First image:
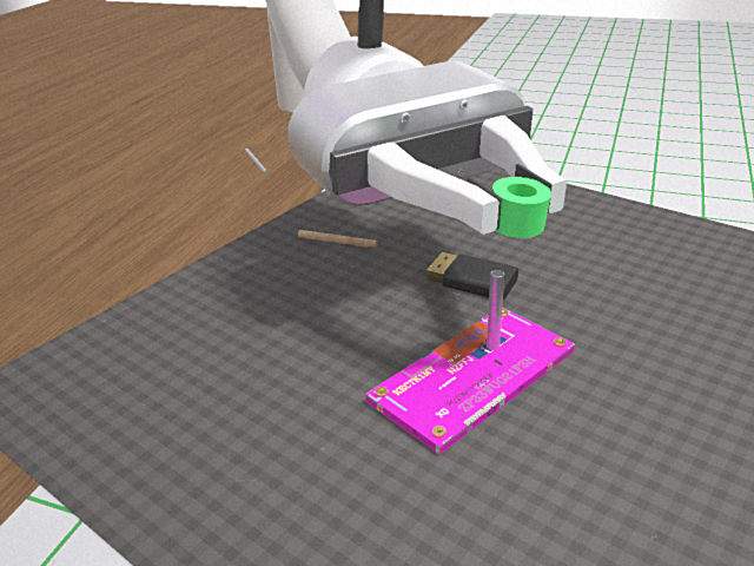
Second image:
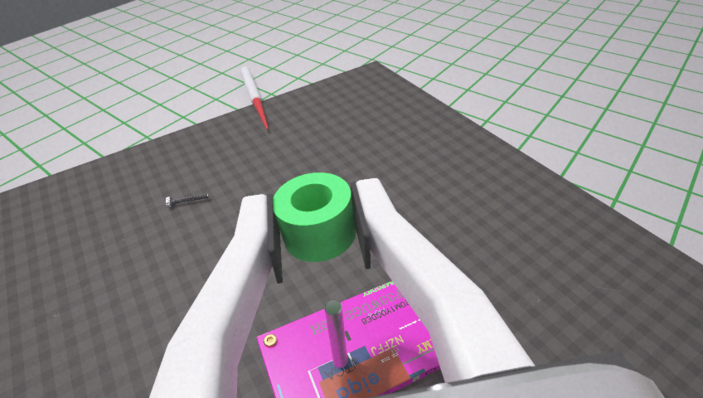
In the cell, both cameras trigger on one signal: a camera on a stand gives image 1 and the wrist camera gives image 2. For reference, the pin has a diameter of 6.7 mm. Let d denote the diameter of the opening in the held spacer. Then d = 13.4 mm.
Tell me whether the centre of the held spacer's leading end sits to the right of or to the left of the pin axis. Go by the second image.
Left
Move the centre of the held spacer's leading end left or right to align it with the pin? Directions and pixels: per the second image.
Right
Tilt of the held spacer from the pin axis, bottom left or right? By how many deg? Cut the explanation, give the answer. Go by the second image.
Right, 4°
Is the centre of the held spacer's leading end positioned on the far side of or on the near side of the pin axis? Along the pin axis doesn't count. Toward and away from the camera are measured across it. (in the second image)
Far side
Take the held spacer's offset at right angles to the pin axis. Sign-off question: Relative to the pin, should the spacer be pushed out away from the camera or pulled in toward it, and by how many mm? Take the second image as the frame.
In toward the camera, 10 mm
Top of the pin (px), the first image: (497, 273)
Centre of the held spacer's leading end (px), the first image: (515, 224)
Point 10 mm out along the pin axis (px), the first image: (498, 254)
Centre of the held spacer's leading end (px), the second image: (320, 234)
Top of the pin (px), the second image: (333, 306)
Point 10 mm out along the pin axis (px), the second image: (331, 291)
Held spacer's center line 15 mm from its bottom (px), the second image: (312, 201)
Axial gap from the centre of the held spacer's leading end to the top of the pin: 30 mm
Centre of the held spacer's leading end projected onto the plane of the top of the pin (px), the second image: (327, 286)
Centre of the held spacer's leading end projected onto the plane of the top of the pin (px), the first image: (511, 281)
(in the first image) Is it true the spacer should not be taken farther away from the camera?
No
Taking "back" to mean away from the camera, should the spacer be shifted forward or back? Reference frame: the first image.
back
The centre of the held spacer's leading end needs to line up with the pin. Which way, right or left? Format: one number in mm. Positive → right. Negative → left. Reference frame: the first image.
-7
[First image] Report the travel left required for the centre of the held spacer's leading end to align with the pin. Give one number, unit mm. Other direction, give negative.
+7
